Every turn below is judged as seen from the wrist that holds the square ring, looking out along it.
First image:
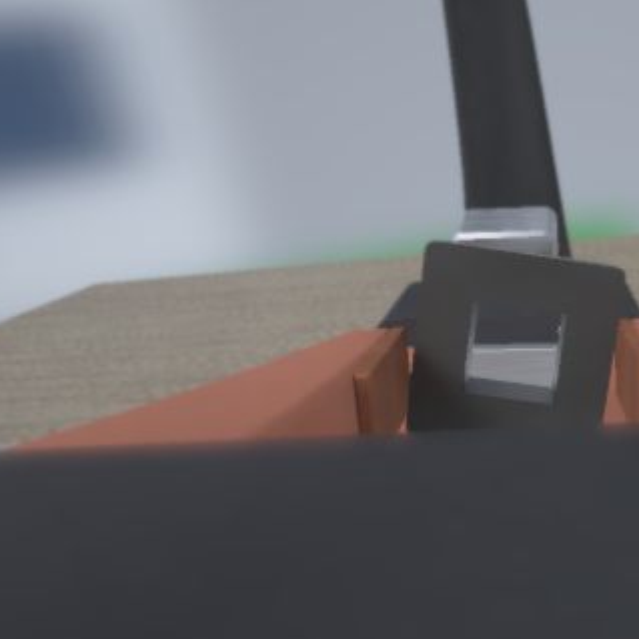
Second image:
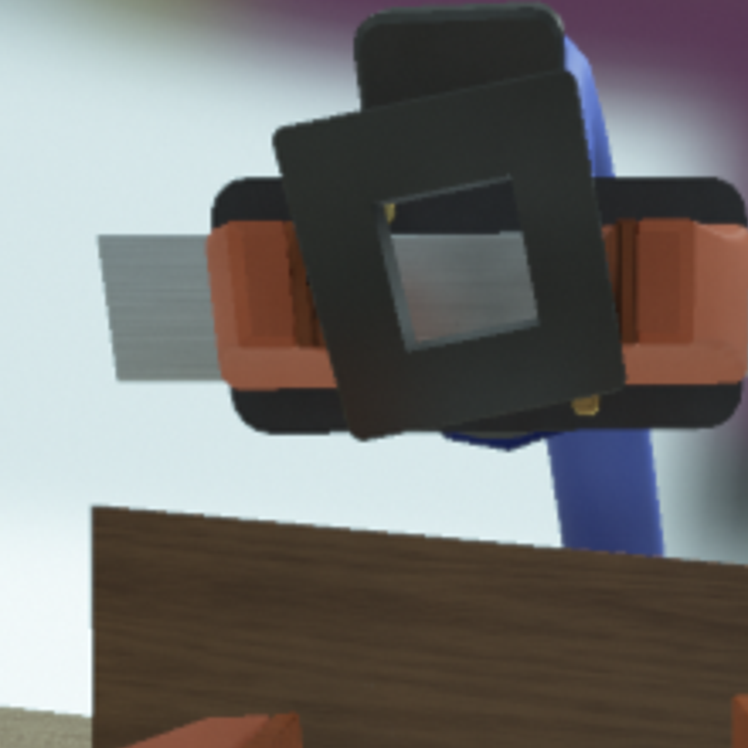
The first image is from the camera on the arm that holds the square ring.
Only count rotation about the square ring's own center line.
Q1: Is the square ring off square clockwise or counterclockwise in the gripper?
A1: Clockwise
